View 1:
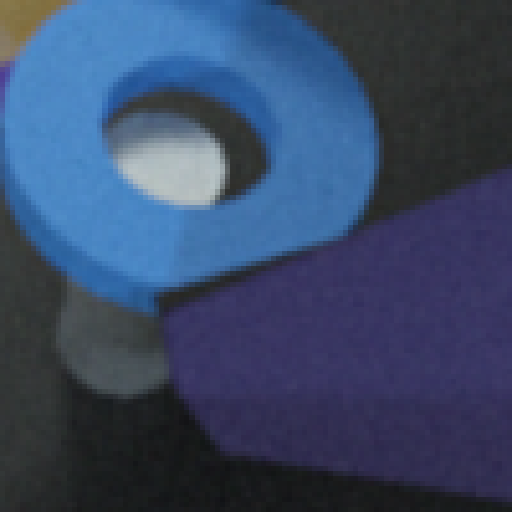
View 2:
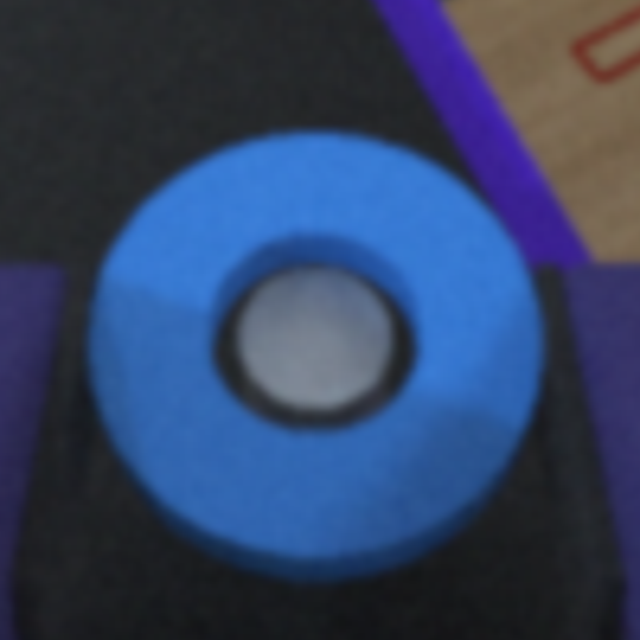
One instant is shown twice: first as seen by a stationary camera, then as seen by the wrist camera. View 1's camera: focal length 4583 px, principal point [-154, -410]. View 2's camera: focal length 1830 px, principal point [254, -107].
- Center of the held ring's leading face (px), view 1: [182, 162]
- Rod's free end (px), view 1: [160, 164]
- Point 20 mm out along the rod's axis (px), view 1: [196, 5]
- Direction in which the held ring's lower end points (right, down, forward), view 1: [-0.08, 0.66, 0.75]
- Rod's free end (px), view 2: [315, 335]
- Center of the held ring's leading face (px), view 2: [315, 358]
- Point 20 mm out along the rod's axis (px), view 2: [314, 179]
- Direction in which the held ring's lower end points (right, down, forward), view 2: [0.03, 0.62, 0.78]
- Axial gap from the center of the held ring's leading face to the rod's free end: 0.2 mm
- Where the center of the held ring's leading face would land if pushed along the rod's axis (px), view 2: [315, 359]
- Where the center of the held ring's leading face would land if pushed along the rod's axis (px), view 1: [181, 164]

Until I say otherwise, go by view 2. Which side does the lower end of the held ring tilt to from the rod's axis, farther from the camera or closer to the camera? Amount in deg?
0°

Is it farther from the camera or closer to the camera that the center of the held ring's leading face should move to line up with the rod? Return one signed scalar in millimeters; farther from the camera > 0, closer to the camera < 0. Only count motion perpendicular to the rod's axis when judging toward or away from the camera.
1.6

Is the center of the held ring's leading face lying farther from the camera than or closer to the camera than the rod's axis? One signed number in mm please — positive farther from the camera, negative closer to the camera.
-1.6

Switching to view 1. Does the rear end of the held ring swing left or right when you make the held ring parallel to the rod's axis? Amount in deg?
0°
